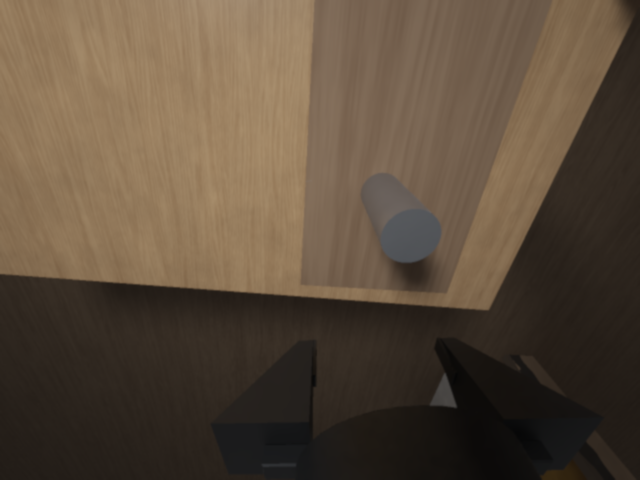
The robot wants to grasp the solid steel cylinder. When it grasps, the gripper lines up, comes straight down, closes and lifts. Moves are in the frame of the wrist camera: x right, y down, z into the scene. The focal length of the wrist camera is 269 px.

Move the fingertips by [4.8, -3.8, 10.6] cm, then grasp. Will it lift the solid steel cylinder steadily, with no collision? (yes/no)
no

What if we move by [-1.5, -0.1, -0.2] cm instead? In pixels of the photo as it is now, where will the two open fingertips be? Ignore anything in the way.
[284, 345] and [405, 343]

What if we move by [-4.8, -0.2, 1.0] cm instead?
[221, 332] and [330, 330]
